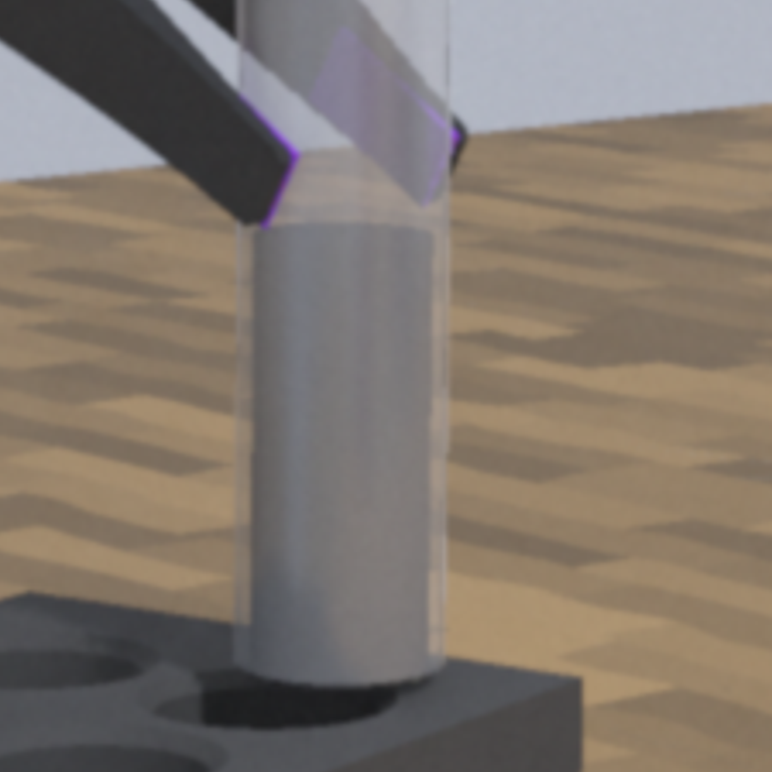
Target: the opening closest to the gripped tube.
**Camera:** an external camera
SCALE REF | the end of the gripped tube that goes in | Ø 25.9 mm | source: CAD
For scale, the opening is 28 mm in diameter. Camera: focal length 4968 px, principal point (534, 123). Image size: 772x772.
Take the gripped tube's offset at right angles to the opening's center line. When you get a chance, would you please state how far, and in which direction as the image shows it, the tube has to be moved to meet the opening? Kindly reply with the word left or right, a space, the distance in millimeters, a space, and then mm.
left 8.8 mm
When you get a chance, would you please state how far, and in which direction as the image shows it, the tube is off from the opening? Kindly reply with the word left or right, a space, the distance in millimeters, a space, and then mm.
right 8.8 mm
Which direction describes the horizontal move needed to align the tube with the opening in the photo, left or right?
Left
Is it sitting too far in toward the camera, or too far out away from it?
Too far out away from it
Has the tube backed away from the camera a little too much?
Yes
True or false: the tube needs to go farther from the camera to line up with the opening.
False
